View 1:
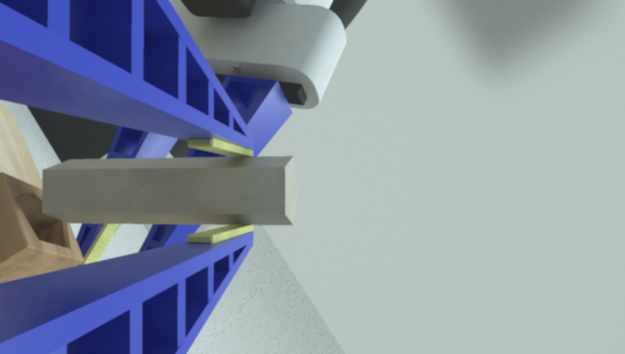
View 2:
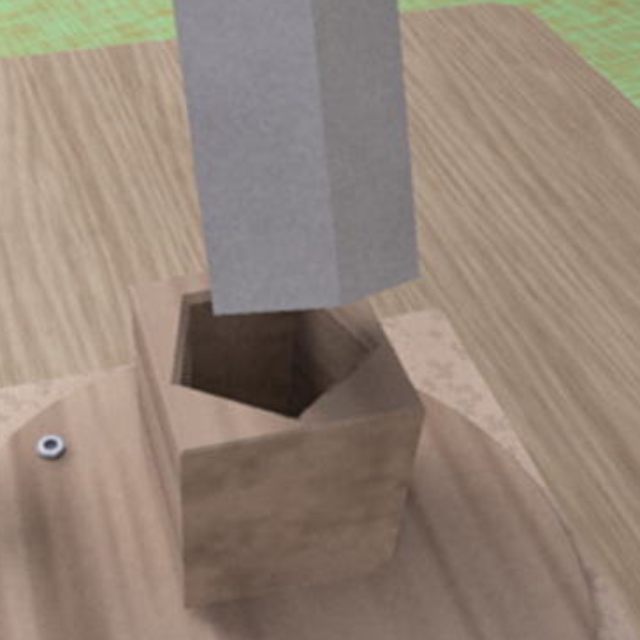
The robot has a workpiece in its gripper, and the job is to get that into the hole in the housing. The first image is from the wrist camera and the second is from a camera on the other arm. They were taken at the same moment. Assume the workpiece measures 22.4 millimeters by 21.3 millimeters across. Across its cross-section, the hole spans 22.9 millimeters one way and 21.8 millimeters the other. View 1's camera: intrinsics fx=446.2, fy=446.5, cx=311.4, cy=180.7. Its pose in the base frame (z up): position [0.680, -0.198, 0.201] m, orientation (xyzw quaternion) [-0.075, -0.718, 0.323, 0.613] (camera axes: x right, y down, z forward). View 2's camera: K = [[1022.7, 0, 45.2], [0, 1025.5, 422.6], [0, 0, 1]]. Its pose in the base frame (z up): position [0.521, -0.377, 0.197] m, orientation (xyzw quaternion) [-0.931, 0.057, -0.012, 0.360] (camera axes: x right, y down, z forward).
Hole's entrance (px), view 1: [45, 218]
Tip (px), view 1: [63, 191]
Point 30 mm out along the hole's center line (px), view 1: [122, 172]
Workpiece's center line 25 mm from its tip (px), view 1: [131, 191]
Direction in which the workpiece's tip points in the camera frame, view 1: [-0.99, 0.01, 0.15]
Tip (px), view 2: [307, 291]
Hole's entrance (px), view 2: [266, 340]
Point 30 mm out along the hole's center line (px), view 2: [279, 121]
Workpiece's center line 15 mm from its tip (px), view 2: [291, 152]
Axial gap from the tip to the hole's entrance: 10.3 mm
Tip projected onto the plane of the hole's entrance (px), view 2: [300, 357]
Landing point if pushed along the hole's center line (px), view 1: [36, 207]

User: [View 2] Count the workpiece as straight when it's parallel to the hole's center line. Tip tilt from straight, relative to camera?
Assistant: 32° toward the camera.

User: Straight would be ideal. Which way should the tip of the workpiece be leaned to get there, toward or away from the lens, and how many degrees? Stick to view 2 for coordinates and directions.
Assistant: Away from the lens, 32°

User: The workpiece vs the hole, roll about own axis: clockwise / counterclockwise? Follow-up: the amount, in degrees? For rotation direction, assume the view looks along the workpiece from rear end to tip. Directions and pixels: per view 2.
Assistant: 0°

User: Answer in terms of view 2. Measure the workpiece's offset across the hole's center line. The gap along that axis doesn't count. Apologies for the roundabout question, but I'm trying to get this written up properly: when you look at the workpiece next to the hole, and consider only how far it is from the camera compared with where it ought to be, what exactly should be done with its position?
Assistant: Move it farther from the camera
